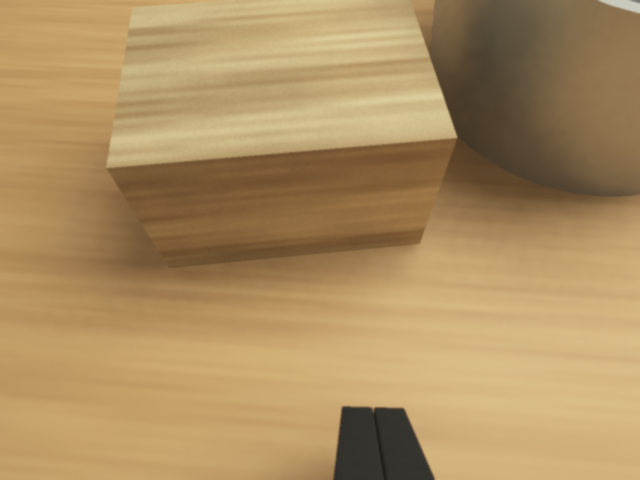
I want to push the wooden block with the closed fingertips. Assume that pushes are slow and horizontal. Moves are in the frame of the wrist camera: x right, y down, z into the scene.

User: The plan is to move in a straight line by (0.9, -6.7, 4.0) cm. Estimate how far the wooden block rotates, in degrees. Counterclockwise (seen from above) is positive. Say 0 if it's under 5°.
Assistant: 28

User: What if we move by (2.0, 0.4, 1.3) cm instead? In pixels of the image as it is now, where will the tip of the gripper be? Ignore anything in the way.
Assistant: (447, 433)

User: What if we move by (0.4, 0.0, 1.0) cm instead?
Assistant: (383, 423)
